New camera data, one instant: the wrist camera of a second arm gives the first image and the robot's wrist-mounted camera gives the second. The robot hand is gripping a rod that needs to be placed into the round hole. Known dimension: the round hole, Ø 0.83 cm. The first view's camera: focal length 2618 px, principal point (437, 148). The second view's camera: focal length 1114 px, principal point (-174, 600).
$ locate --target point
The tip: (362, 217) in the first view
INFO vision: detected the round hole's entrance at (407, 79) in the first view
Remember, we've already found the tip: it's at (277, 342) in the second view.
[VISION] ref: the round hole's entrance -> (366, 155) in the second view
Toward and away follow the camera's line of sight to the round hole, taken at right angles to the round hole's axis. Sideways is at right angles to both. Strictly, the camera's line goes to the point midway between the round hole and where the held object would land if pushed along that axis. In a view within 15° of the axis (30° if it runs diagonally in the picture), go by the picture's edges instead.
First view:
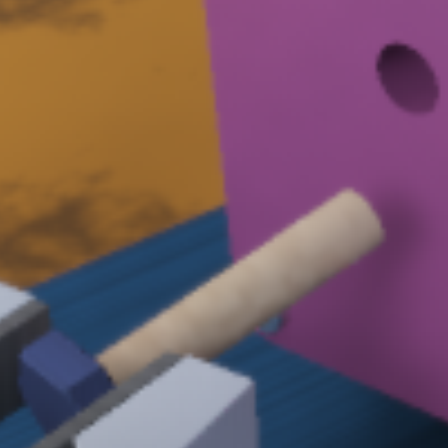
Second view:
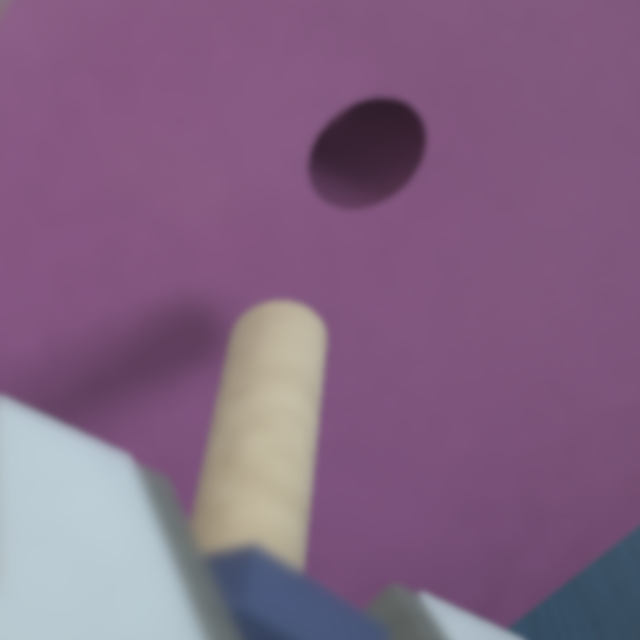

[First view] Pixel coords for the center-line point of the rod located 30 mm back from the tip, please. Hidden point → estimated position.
(133, 373)
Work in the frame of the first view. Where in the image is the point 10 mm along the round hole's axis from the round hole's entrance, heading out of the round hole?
(345, 120)
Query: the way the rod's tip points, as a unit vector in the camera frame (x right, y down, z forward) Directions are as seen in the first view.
[0.75, -0.51, 0.43]
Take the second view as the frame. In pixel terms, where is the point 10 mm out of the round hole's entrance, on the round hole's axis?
(405, 204)
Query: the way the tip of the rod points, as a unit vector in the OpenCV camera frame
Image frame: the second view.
[0.35, -0.66, 0.67]
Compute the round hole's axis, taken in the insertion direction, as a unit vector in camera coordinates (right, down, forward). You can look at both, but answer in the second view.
[0.10, -0.64, 0.76]
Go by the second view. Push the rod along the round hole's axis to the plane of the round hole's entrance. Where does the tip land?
(255, 292)
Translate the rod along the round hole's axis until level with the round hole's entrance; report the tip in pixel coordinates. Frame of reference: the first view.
(414, 180)
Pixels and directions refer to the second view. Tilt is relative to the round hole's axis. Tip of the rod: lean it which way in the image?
Left
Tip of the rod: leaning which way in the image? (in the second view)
Right
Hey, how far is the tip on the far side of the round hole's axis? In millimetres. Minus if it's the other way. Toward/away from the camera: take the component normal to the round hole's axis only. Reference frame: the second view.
5.0
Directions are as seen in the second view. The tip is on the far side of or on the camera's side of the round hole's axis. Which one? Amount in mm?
Far side, 5.0 mm
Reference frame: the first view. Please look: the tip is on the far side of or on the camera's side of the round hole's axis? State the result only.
Far side
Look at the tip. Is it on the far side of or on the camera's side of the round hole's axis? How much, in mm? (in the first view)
Far side, 8.3 mm
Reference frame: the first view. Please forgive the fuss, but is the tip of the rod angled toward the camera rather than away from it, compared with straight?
Yes
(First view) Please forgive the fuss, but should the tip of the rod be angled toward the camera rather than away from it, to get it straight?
No
